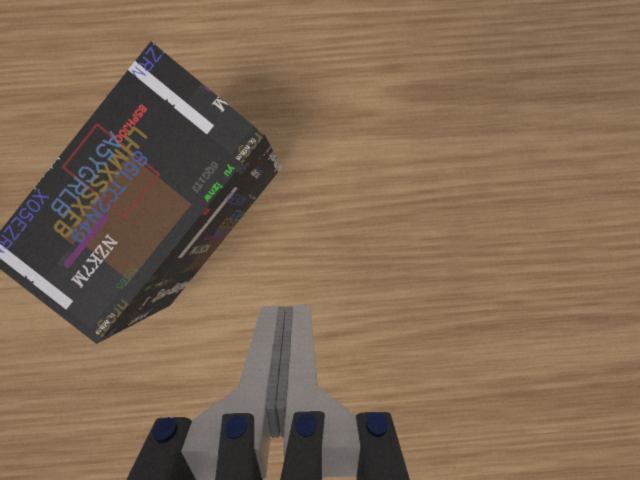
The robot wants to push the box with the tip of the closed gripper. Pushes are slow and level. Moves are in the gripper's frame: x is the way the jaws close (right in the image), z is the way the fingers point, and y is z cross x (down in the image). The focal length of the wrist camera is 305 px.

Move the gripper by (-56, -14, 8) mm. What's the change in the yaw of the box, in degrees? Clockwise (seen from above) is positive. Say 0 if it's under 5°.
24

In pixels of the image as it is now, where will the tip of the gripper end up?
(116, 275)

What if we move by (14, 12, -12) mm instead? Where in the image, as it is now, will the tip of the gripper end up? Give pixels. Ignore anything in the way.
(330, 375)

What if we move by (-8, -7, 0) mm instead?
(261, 306)
